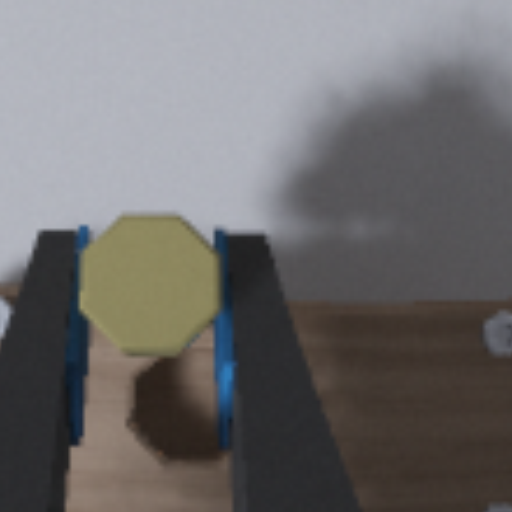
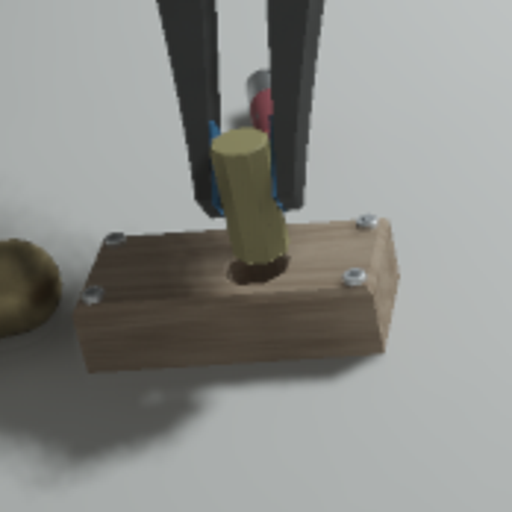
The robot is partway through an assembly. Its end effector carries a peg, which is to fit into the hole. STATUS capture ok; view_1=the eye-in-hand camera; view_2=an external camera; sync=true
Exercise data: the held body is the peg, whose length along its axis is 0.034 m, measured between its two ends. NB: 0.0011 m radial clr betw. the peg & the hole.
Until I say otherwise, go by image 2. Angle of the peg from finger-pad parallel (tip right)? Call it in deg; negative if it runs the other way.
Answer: 0
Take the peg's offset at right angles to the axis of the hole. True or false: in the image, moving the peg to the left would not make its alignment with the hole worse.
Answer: True
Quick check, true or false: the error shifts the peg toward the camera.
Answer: True
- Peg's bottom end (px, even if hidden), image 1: (152, 303)
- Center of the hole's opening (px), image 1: (194, 404)
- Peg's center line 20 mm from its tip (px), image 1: (151, 292)
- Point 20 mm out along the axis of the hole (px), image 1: (198, 407)
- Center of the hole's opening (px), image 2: (256, 266)
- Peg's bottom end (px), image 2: (262, 250)
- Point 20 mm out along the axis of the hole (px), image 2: (242, 205)
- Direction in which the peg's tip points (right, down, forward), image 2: [0.11, 0.83, 0.55]
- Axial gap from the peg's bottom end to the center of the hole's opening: 13.6 mm
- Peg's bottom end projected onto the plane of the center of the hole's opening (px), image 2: (271, 291)
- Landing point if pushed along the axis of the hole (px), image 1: (153, 309)
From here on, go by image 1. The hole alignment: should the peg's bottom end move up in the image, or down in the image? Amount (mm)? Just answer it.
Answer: Down, 14.2 mm
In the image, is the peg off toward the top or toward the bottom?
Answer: Top
